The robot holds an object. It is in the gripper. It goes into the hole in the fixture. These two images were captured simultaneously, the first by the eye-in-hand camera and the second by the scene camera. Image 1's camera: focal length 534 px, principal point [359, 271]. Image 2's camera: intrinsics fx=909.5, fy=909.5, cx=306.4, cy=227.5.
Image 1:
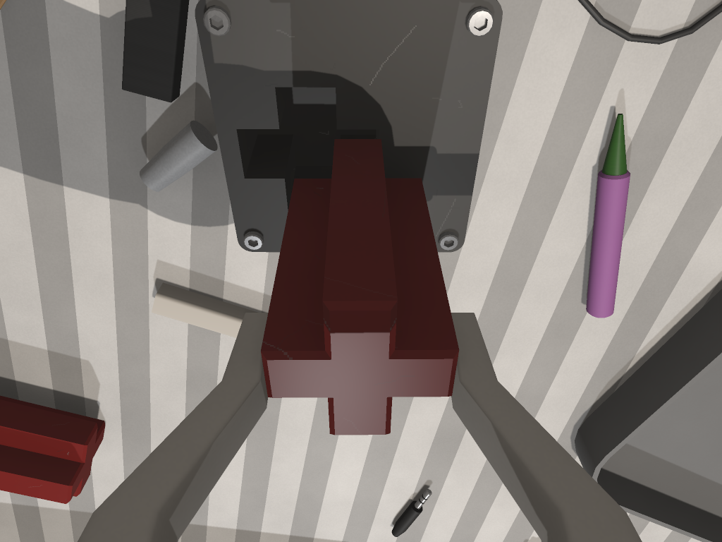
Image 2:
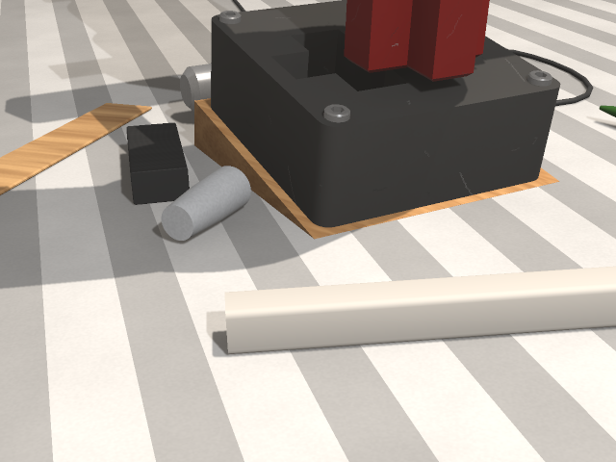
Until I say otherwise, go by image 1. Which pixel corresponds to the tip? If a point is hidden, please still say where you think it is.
[358, 196]
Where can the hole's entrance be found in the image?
[309, 154]
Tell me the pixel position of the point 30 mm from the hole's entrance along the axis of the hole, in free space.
[301, 215]
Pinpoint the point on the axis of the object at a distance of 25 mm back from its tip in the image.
[358, 241]
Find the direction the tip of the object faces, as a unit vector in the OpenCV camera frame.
[-0.01, -0.60, 0.80]
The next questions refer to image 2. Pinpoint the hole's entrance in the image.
[347, 58]
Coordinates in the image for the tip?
[413, 59]
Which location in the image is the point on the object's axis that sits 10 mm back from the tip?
[416, 23]
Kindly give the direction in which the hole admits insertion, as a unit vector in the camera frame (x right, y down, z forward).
[-0.06, 0.83, 0.55]
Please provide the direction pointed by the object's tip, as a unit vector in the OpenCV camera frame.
[-0.03, 0.87, 0.48]
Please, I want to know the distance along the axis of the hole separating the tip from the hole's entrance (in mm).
2.9
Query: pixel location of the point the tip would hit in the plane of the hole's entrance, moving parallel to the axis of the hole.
[412, 68]
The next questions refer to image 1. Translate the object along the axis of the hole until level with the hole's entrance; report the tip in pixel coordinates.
[358, 190]
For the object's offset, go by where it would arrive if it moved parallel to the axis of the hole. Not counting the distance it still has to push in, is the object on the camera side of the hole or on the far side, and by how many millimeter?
On the far side, 11.0 mm.
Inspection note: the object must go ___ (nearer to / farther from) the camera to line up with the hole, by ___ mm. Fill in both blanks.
Nearer to, 11.0 mm
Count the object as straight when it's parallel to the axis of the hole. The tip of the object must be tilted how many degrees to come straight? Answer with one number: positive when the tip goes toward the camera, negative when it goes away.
+5°
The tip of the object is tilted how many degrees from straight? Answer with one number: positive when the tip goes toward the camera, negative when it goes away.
-5°
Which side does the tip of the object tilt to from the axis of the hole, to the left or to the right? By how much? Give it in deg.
0°
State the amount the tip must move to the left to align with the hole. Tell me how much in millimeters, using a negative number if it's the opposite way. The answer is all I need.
15.1
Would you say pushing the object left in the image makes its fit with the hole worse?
No
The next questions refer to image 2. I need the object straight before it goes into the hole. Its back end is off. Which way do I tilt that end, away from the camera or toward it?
Toward the camera.
